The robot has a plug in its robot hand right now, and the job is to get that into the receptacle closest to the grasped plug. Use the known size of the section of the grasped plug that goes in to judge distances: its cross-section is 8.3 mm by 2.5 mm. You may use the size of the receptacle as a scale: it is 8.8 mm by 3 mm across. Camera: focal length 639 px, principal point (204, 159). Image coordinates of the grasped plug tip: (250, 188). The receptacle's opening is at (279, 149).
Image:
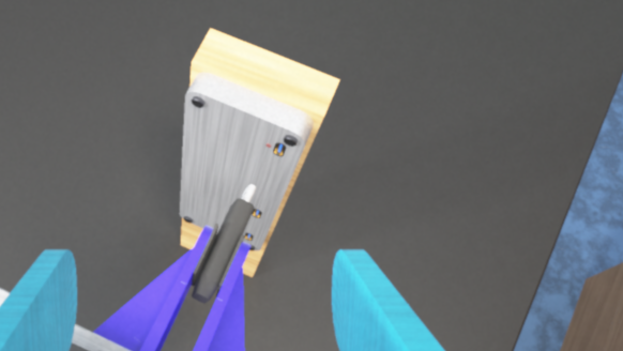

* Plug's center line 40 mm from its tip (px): (202, 293)
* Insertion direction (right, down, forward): [0.41, -0.81, 0.42]
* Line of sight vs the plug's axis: 66°
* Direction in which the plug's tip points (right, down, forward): [0.41, -0.81, 0.42]
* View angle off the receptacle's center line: 62°
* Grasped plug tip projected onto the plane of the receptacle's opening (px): (275, 134)

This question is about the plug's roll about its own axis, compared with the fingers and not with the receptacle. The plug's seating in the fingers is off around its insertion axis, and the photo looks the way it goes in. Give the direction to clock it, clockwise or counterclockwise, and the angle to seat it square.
counterclockwise, 11°

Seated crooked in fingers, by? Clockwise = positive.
+11°

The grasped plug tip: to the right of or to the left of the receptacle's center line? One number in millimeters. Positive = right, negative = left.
-3.6

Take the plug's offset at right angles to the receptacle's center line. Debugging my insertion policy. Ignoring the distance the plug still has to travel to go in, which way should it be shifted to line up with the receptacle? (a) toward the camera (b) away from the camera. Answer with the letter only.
b

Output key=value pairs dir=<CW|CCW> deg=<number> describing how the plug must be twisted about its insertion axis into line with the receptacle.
dir=CCW deg=11

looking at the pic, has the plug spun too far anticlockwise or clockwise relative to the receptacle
clockwise
